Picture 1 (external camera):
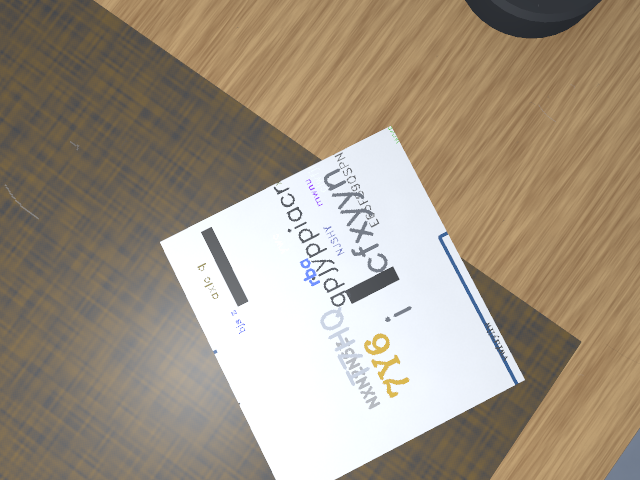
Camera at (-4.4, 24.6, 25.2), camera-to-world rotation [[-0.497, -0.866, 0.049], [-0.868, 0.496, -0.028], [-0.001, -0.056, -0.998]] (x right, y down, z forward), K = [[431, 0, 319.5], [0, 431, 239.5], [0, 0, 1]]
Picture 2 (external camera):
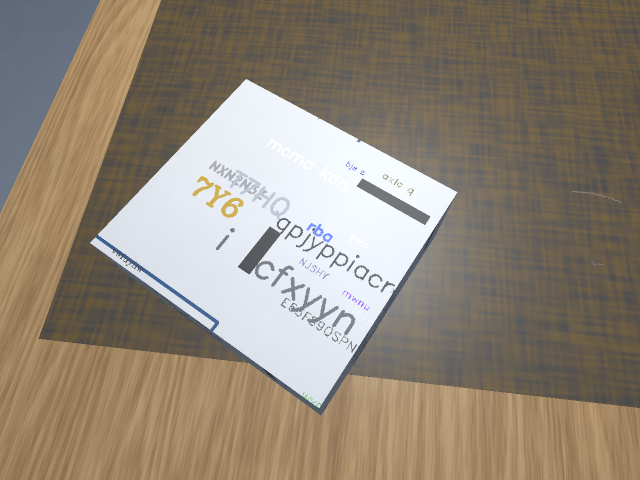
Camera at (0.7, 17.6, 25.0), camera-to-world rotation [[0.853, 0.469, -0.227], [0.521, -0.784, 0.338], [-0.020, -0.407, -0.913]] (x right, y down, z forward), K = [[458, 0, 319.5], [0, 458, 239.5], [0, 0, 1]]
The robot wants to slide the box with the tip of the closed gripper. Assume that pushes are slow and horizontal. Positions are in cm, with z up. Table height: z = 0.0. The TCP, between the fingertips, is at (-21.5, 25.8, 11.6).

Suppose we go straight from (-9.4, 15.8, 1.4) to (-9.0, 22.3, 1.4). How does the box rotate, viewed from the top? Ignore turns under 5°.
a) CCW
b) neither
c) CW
c
